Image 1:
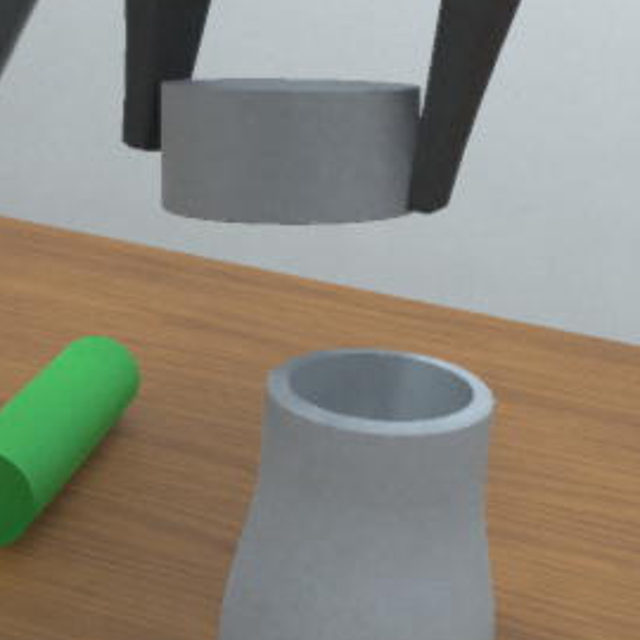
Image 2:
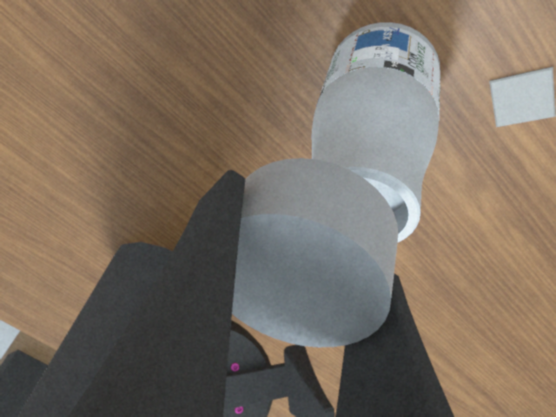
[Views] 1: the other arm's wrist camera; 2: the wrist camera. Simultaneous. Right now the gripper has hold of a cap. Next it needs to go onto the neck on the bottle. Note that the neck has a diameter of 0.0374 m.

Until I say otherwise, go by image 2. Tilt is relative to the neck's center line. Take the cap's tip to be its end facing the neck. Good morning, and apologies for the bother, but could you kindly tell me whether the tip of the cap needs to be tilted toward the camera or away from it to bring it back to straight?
Toward

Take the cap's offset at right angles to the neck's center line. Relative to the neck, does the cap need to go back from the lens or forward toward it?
Back from the lens, 18.2 mm.

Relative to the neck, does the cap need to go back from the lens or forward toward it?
Back from the lens, 18.2 mm.

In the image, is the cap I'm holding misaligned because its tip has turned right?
Yes

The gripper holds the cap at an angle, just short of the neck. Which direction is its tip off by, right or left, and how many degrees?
Right, 2 degrees

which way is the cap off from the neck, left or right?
left

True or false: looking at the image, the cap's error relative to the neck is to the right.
False

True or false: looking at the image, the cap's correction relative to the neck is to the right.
True
